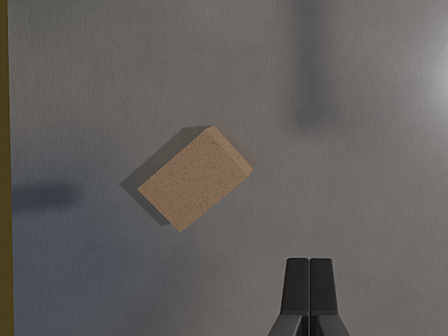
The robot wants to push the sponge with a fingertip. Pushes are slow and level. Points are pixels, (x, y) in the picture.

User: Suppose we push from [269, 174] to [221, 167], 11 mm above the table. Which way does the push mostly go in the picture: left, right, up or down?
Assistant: left

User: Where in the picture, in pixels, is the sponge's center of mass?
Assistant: [197, 178]

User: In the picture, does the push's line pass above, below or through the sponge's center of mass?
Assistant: Above it

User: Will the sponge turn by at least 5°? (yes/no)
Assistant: yes
